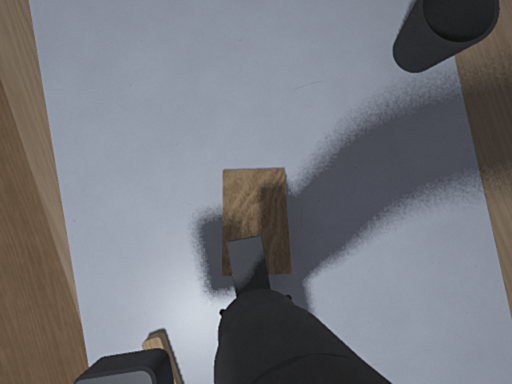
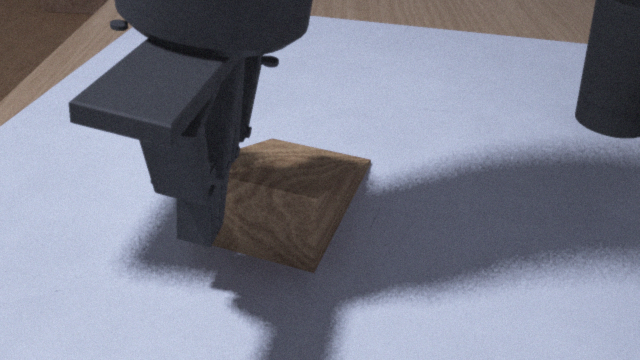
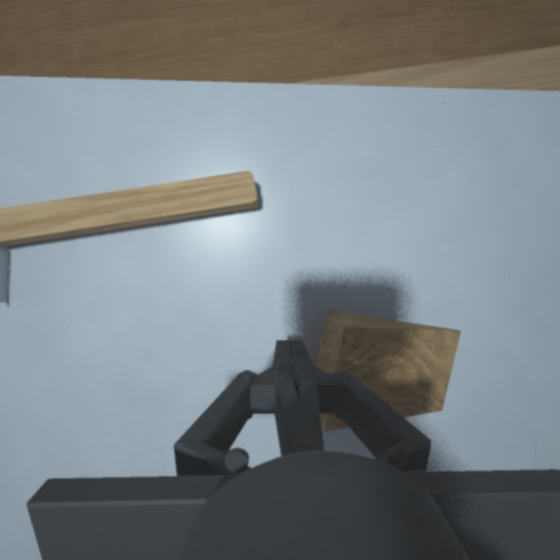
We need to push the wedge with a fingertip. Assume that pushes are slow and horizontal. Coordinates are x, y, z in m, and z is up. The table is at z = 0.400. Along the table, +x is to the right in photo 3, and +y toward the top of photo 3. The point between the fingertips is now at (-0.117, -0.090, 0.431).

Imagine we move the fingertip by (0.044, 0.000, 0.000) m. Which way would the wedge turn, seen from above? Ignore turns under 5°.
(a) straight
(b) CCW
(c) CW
c

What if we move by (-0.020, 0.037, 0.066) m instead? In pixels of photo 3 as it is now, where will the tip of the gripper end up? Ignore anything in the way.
(233, 316)
